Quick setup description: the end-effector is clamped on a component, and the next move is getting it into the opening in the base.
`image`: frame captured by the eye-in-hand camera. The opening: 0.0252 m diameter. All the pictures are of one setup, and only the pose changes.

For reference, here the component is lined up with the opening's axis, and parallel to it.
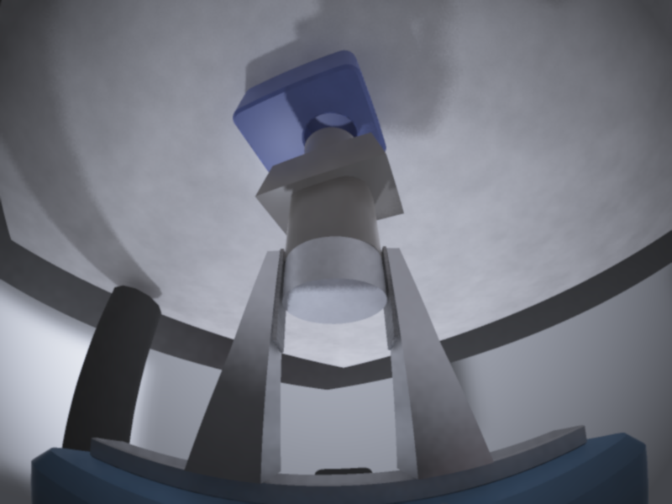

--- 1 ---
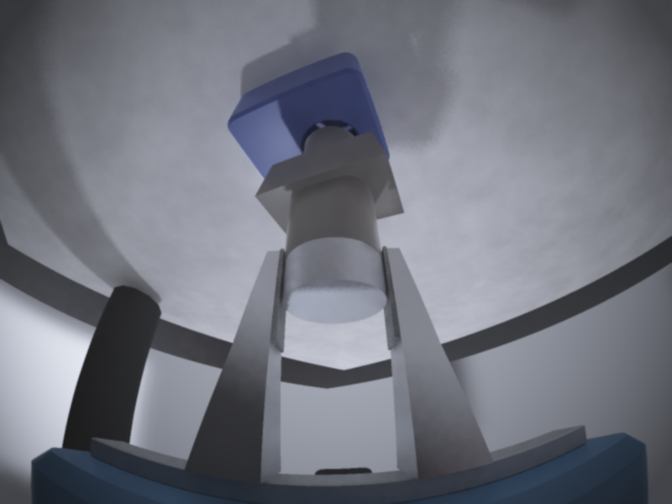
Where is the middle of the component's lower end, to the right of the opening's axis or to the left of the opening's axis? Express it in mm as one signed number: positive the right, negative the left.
-0.1
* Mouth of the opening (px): (331, 145)
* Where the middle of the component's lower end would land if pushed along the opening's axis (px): (331, 146)
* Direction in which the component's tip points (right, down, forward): [-0.02, -0.82, 0.58]

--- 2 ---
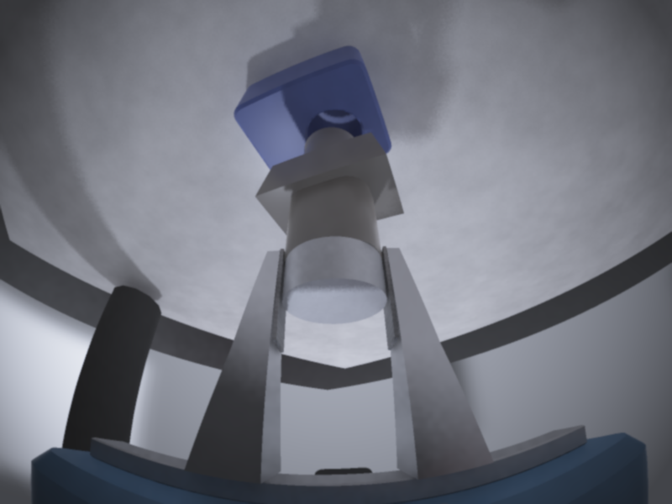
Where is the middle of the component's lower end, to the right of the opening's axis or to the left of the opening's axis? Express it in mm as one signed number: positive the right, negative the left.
-1.9
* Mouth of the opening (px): (334, 134)
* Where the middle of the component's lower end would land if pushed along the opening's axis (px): (330, 140)
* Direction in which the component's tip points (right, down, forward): [-0.02, -0.81, 0.59]

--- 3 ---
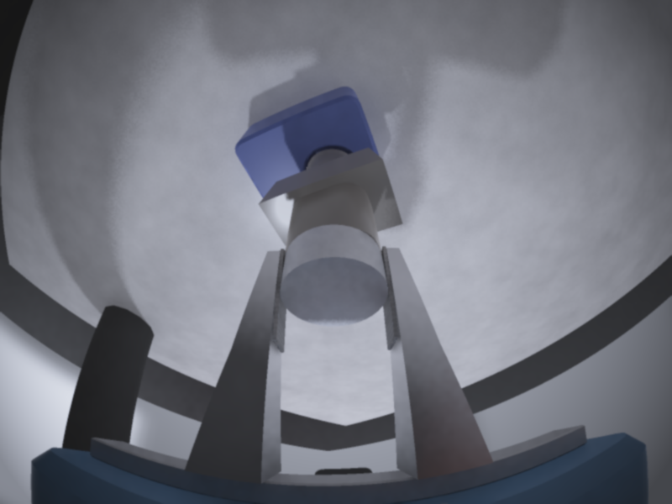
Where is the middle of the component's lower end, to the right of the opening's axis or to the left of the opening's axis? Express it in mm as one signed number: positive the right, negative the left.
0.0
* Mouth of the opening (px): (331, 171)
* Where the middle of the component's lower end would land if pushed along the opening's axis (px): (331, 171)
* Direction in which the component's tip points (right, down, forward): [-0.02, -0.67, 0.74]
